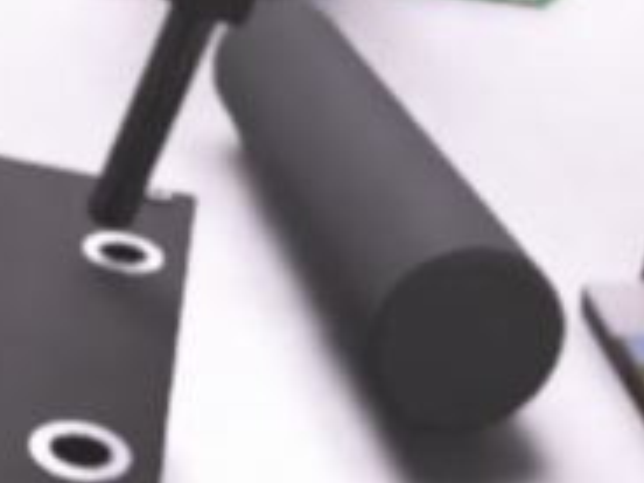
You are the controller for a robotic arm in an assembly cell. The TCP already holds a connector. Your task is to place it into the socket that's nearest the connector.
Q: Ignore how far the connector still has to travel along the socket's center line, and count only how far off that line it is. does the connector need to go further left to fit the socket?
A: no
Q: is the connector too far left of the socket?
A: yes
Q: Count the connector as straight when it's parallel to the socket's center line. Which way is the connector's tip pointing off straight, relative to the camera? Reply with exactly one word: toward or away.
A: toward
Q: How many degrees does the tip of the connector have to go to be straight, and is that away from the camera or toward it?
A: 4.7°, away from the camera
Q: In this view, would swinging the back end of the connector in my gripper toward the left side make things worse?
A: No
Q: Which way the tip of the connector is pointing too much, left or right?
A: It points too much to the left.
